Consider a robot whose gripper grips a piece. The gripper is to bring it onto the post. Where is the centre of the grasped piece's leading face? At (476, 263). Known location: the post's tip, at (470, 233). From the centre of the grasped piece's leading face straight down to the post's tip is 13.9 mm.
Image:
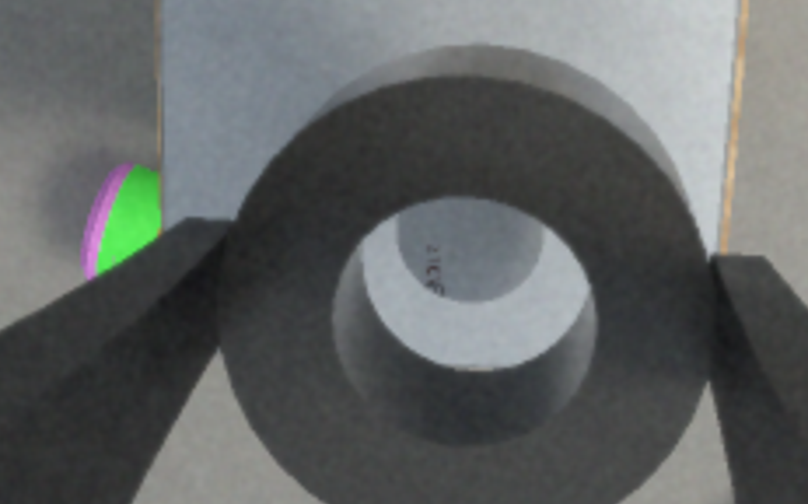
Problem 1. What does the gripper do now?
Swing the piece's back end 2° away from the camera, pivoting on its leading end. Then guide it straight on.
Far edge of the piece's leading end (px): (443, 460)
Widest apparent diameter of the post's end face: 148 px
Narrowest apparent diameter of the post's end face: 139 px
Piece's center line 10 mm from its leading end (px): (469, 298)
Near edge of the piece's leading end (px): (515, 47)
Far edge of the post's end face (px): (458, 301)
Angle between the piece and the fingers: 0°
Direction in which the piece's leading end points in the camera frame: [-0.01, -0.28, 0.96]
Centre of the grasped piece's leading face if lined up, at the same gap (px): (461, 282)
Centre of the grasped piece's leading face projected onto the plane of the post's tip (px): (484, 216)
